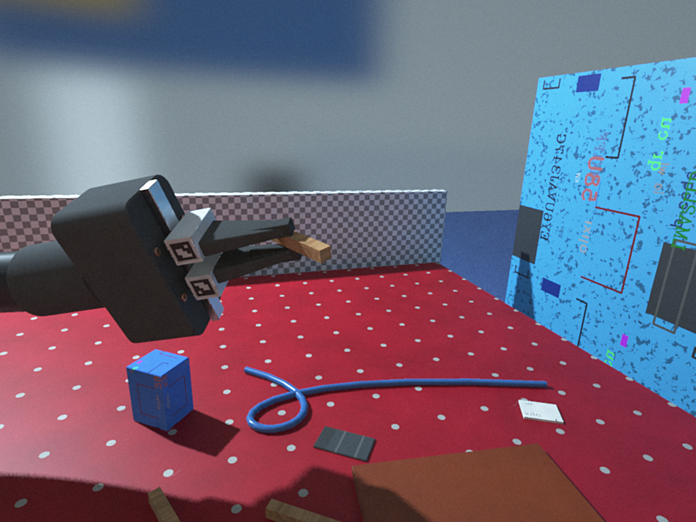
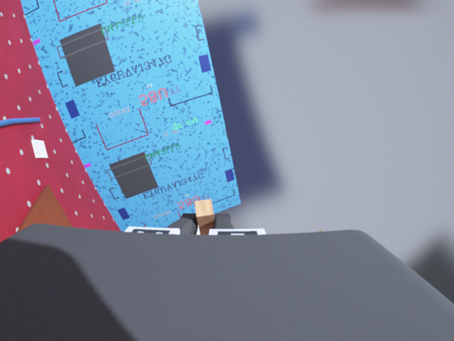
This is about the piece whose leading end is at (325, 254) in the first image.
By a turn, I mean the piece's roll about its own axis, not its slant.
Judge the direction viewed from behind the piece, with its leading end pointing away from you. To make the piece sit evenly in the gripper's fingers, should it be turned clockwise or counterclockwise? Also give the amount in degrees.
Clockwise, 10°
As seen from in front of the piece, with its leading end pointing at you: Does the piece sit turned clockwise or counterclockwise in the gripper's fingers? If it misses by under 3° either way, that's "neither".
Clockwise
